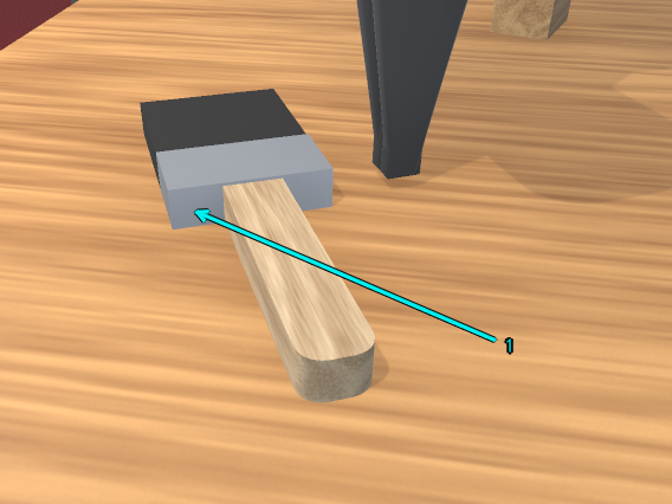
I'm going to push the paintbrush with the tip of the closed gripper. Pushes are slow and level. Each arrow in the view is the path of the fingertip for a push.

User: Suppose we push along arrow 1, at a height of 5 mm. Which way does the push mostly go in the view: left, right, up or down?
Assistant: left

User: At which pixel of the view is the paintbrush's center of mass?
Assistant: (246, 186)

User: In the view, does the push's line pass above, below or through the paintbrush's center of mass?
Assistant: Below it

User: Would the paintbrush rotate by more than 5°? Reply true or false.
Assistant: true
